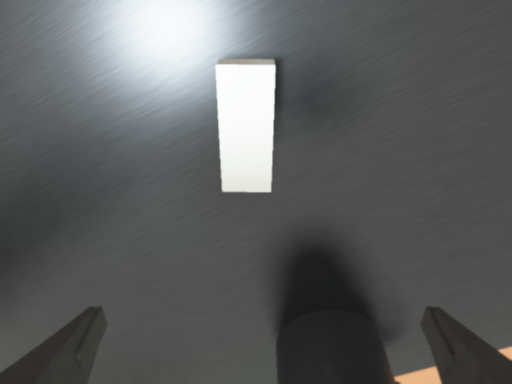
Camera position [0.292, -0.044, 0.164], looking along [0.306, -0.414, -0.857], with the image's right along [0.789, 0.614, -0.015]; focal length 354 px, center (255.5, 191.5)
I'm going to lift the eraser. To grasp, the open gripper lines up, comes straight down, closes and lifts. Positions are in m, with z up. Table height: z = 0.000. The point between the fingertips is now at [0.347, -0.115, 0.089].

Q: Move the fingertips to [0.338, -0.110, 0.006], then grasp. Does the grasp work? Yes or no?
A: Yes

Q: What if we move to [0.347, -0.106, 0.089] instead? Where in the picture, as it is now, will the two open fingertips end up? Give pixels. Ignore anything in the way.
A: [117, 300] and [445, 300]
